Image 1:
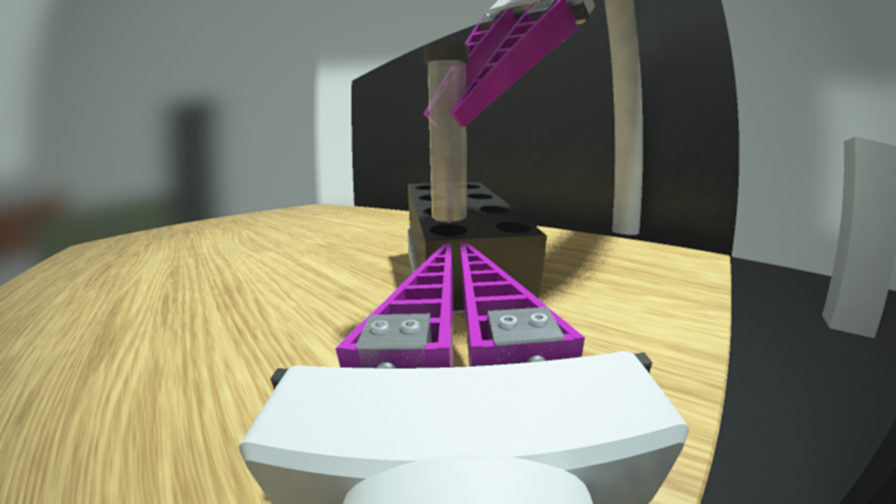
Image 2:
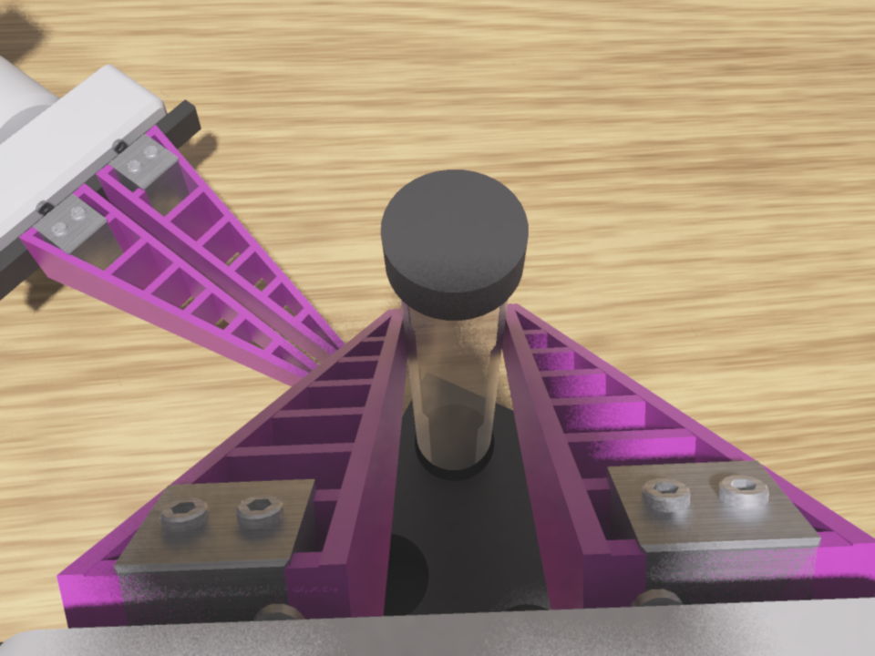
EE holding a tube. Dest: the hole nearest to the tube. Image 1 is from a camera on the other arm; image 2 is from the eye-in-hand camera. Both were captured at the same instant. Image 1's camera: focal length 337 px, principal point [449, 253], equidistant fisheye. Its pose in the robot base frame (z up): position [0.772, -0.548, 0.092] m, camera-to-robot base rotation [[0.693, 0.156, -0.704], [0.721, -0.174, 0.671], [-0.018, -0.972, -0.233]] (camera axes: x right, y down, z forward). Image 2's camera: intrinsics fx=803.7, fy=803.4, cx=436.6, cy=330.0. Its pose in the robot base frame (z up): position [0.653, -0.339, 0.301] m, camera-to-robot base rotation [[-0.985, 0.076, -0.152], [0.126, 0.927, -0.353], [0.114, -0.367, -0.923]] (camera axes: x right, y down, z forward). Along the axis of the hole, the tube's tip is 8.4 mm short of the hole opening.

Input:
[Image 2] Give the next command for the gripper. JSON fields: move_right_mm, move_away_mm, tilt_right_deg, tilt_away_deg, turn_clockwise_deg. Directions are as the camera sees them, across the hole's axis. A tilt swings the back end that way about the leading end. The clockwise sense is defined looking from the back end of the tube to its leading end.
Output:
{"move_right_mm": 0.0, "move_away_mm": 0.7, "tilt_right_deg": -1, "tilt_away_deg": -1, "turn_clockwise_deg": 0}

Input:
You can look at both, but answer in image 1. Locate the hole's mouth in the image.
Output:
[448, 229]

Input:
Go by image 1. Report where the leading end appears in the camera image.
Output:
[449, 217]

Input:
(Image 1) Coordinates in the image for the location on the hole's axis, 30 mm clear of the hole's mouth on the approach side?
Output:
[449, 185]

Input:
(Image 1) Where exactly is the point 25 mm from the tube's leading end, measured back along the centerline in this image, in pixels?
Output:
[448, 180]

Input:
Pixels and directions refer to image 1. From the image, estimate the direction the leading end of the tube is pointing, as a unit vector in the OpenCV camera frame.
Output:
[0.02, 0.92, 0.39]

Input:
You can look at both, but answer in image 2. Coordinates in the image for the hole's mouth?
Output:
[454, 441]

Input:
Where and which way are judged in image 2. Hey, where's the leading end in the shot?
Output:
[453, 435]

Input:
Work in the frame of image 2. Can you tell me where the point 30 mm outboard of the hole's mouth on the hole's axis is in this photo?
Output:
[452, 408]

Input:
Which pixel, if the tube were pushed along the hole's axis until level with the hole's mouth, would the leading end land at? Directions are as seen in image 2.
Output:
[454, 444]

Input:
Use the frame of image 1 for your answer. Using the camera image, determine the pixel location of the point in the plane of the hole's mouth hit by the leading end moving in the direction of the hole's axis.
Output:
[449, 229]
